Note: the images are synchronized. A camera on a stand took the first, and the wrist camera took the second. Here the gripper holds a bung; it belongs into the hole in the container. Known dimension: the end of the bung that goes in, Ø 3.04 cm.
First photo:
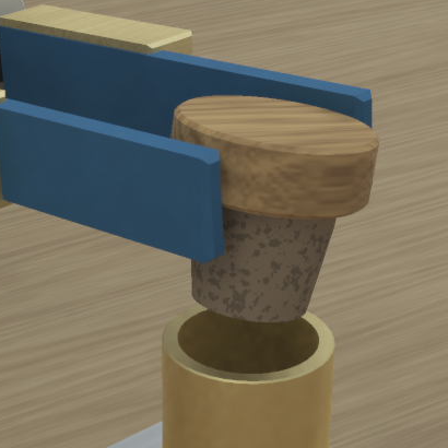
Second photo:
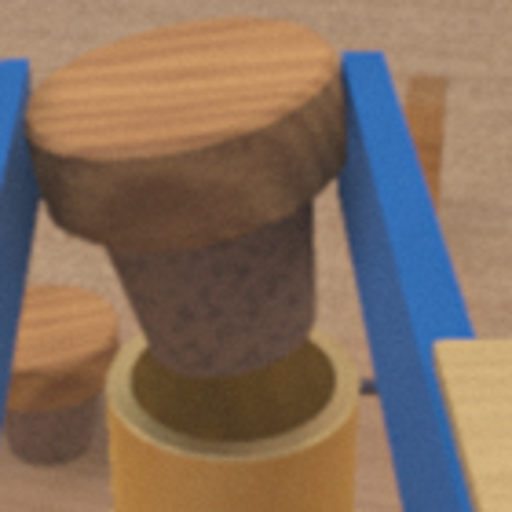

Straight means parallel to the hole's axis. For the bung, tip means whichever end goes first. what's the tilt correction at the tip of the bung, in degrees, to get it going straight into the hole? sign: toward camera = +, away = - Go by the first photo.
-8°
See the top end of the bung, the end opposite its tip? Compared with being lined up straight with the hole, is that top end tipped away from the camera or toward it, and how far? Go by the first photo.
Away from the camera, 8 degrees.
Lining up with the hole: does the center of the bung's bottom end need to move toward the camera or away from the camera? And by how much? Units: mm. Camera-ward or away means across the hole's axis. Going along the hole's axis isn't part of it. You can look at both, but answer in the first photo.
Toward, 0.1 mm
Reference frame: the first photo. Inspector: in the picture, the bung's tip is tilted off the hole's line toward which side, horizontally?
Left
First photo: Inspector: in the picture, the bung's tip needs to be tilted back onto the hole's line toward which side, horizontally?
Right
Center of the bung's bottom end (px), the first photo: [249, 300]
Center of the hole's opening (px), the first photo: [248, 337]
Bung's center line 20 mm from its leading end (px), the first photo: [263, 211]
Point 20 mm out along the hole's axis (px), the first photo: [250, 254]
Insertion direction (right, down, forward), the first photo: [0.01, 0.89, 0.45]
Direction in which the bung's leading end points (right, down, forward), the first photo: [-0.12, 0.94, 0.33]
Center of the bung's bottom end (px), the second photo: [232, 323]
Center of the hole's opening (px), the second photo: [233, 375]
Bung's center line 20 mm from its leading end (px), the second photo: [205, 204]
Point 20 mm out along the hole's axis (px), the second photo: [232, 258]
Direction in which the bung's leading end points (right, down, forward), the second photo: [0.19, 0.90, 0.40]
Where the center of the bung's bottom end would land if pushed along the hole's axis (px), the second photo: [232, 376]
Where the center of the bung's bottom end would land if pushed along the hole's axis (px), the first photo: [248, 337]
